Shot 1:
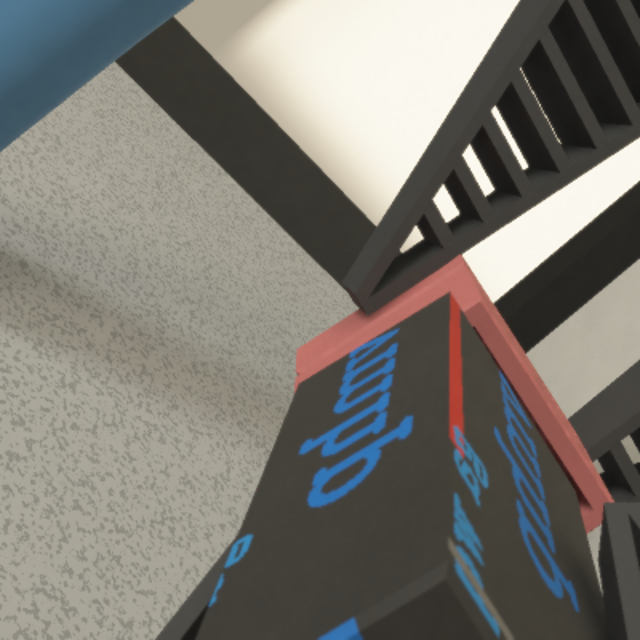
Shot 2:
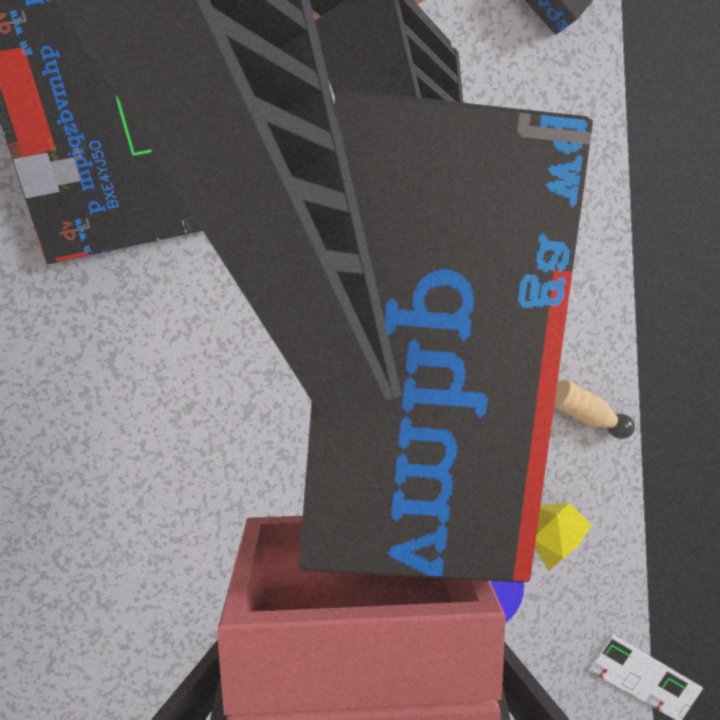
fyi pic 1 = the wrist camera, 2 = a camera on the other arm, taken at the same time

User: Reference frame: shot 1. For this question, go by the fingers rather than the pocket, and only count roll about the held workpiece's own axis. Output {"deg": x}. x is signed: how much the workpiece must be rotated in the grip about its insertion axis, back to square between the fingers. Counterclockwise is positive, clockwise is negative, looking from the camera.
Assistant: {"deg": -31}
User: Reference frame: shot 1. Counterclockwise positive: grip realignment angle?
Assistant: -31°
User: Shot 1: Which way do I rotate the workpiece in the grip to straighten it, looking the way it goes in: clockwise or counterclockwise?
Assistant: clockwise
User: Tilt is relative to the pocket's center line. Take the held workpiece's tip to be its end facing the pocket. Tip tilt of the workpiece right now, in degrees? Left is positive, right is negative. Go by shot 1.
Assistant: -7°
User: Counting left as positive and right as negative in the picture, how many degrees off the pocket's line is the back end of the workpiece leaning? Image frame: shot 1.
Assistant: 7°
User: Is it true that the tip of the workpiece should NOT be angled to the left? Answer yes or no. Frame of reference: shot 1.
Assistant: no
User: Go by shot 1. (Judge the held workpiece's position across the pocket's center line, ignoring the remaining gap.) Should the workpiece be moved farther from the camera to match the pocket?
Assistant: Yes
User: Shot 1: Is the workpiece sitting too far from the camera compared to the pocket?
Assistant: No
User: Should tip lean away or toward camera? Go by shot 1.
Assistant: toward
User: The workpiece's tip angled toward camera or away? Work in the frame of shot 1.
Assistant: away
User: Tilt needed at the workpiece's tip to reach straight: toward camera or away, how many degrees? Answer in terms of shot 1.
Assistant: Toward, 4°
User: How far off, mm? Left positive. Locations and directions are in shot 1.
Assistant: 1.9 mm
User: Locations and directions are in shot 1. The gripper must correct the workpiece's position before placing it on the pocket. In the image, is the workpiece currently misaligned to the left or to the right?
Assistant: To the left
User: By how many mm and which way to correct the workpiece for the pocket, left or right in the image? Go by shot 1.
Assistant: 1.9 mm right
